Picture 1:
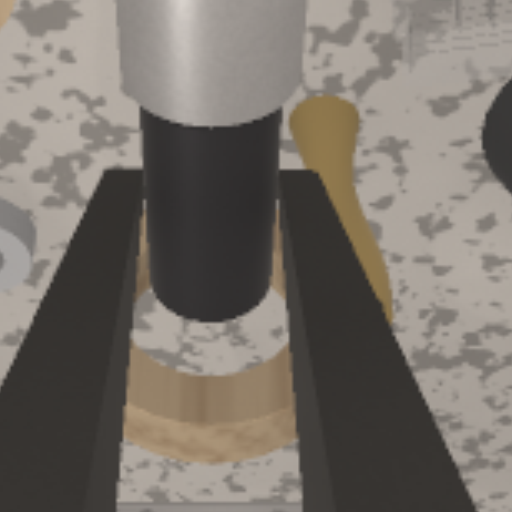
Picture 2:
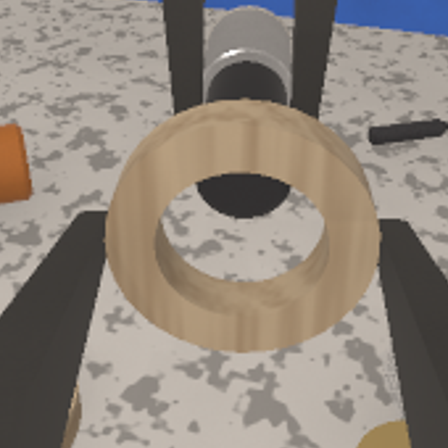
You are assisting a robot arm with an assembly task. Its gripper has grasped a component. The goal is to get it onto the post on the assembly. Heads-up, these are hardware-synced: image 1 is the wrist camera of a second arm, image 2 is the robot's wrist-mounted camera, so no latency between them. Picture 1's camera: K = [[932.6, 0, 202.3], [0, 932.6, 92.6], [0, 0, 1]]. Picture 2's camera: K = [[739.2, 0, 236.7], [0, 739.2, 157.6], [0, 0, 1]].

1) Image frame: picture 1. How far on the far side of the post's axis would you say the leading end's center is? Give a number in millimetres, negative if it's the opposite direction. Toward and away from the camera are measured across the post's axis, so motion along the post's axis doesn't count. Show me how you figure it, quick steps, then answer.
Picture 1: leading end at (211, 296), post at (210, 280)
Picture 2: leading end at (243, 216), post at (243, 182)
Let g be the gap along the axis, d the offset away from picture 1's camera, and s the offset to the right in picture 1
s ≈ 0.1 mm
In picture 1 it looks 2.7 mm out along the axis: 0.64 g - 0.77 d = 2.7
In picture 2 it looks 6.5 mm out along the axis: 0.5 g + 0.87 d - 0.01 s = 6.5
Solving: g = 7.8 mm, d = 3.0 mm
Answer: 3.0
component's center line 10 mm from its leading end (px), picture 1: (210, 333)
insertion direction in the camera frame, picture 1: [0.00, -0.78, -0.63]
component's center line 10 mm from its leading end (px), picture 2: (241, 247)
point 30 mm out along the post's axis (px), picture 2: (239, 275)
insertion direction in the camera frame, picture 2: [0.03, -0.47, 0.88]
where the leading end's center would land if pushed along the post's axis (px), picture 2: (243, 195)
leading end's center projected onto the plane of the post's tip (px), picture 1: (211, 266)
